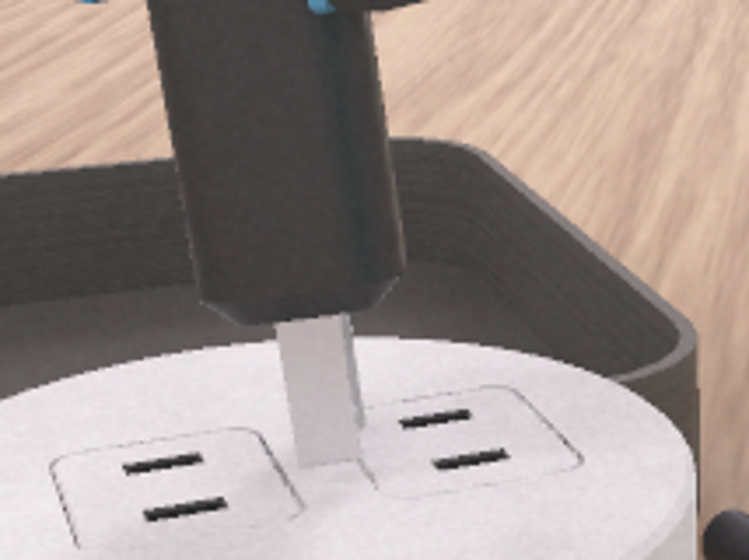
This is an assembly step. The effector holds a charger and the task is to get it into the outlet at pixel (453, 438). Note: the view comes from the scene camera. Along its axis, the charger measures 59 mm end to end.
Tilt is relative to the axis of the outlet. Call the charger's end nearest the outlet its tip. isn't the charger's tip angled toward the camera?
yes
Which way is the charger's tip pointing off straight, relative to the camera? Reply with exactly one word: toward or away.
toward
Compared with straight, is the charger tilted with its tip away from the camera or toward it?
It's tilted with its tip toward the camera.
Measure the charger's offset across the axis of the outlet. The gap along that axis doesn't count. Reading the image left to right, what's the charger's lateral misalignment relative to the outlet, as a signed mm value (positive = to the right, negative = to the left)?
-12.4 mm
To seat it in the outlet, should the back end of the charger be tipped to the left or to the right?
right
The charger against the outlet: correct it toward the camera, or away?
away
